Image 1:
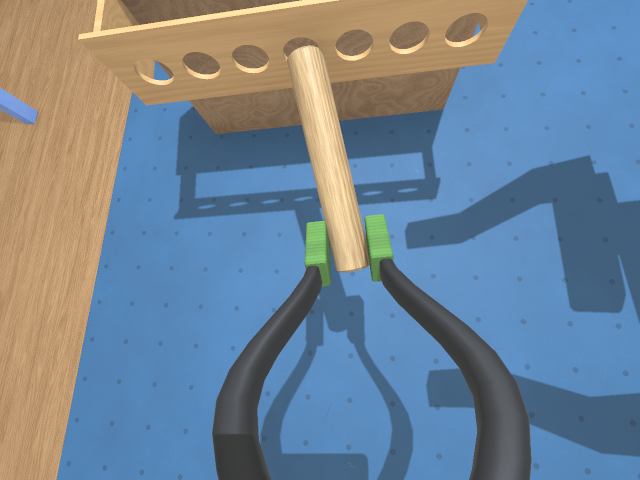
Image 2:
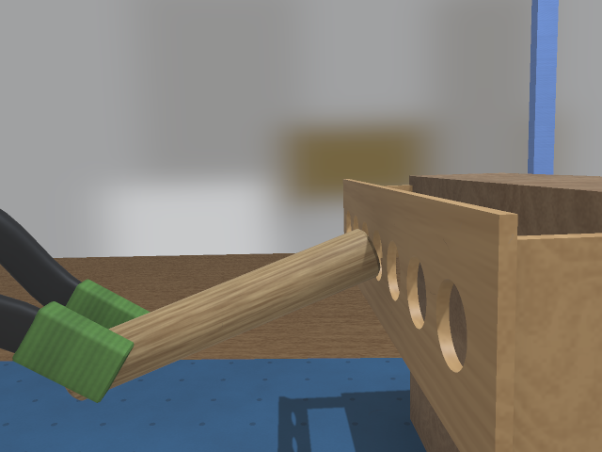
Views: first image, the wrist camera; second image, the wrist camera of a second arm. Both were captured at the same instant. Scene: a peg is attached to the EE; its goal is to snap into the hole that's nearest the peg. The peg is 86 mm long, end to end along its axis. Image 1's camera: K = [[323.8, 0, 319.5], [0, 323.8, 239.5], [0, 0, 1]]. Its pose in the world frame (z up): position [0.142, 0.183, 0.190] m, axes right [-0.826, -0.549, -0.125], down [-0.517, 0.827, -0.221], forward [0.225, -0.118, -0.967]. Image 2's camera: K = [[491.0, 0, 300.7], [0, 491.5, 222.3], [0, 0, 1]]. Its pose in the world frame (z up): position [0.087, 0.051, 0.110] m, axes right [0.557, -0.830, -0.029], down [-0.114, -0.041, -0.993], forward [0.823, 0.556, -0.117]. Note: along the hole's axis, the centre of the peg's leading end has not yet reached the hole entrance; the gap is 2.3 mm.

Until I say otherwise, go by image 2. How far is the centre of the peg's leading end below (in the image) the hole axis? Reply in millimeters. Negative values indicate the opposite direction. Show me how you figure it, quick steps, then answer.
Leading end at (370, 251), hole at (377, 255)
Gap along the axis ≈ 2.3 mm
Pushed straight in, it lands at (378, 250)
Its miss has a component of 4.1 px up in the image
Scale that way ≈ 3.52 px/mm
Offset = 4.1 / 3.52 = 1.2 mm
Final answer: -1.2
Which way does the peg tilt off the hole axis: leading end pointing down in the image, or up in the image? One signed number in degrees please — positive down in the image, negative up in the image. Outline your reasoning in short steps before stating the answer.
Leading end at (370, 251)
50 mm back along its center line: (202, 320)
If it were straight, that would be at (192, 257)
The difference has a component of 62.2 px down in the image
At about 3.67 px/mm, that's 62.2 / 3.67 = 16.9 mm
Its tail end leans asin(16.9 / 50) = 20° that way, so its leading end points up in the image
Final answer: -20
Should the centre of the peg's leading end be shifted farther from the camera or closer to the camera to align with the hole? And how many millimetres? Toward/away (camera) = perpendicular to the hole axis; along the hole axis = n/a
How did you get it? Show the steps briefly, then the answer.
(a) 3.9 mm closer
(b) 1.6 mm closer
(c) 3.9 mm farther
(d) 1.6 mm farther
Image 2: leading end at (370, 251), hole at (377, 255)
Image 1: leading end at (304, 54), hole at (301, 53)
Let g be the gap along the axis, d the offset away from image 2's camera, and s the offset downward in image 2
s ≈ -1.2 mm
In image 2 it looks 2.0 mm out along the axis: 0.98 g + 0.18 d = 2.0
In image 1 it looks 1.1 mm across the axis (right is positive): -0.94 d + 0.33 s = 1.1
Solving: g = 2.3 mm, d = -1.6 mm
Final answer: d
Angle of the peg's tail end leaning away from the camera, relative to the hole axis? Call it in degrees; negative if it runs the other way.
-6
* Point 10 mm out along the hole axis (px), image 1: (302, 74)
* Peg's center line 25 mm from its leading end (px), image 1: (319, 119)
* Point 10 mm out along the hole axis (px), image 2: (342, 256)
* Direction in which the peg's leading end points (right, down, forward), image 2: [0.92, -0.36, 0.15]
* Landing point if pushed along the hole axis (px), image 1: (304, 49)
